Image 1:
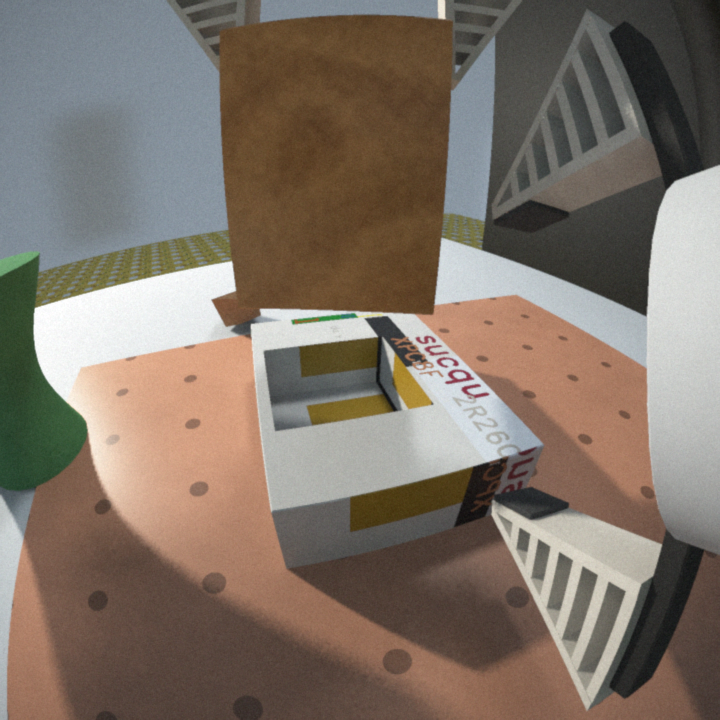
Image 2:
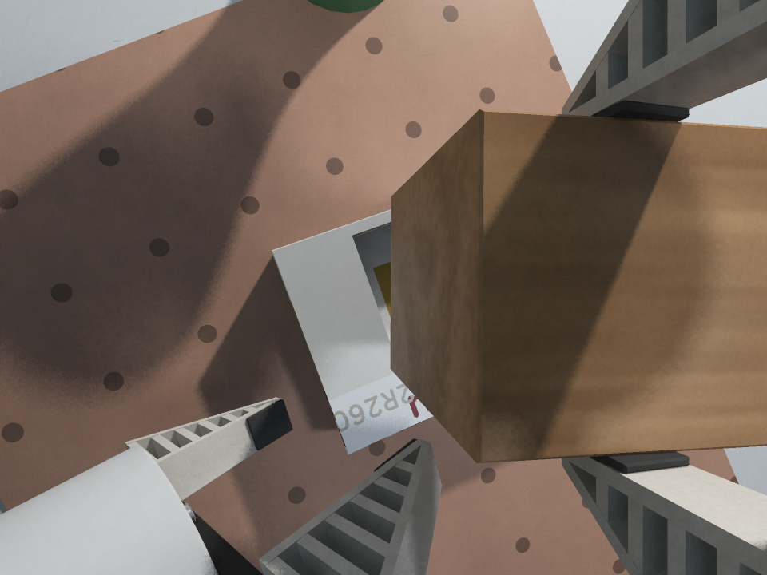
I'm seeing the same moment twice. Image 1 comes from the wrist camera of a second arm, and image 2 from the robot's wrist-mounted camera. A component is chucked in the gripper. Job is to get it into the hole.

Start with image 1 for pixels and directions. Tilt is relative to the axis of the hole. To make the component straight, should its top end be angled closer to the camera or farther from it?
It should be angled farther from the camera.

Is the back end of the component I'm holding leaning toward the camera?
Yes.

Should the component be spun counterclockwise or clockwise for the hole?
Counterclockwise

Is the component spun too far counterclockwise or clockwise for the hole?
Clockwise

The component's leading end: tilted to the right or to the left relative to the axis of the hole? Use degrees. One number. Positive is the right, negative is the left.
0.5

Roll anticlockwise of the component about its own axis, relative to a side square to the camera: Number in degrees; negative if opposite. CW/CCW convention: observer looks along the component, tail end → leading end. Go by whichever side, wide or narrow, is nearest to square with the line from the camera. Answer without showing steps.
-6.2

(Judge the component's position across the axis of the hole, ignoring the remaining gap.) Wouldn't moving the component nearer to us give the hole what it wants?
No

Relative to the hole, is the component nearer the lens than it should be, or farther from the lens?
Nearer

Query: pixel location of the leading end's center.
(343, 277)

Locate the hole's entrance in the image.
(338, 374)

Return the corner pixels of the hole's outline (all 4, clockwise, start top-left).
(263, 350), (382, 336), (434, 404), (274, 431)

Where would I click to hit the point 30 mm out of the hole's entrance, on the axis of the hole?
(338, 307)

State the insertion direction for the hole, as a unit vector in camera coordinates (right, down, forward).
[-0.02, 0.87, 0.50]

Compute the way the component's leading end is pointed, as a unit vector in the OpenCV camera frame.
[-0.01, 0.84, 0.54]

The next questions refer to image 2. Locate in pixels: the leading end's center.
(472, 283)

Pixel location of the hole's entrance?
(437, 277)

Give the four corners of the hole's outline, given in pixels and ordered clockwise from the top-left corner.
(351, 235), (475, 192), (515, 315), (398, 364)

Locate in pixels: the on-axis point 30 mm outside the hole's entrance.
(463, 277)

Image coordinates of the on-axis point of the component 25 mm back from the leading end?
(502, 284)

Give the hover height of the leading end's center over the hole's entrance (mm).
42.7

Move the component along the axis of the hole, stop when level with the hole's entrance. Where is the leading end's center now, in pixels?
(433, 282)

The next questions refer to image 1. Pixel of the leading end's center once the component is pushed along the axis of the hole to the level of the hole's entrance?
(343, 377)

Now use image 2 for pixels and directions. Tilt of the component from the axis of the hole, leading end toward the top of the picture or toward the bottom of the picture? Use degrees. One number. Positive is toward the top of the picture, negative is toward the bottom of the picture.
-0.1

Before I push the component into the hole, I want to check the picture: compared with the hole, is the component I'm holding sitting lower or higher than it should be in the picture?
lower

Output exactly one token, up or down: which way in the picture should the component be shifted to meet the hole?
up
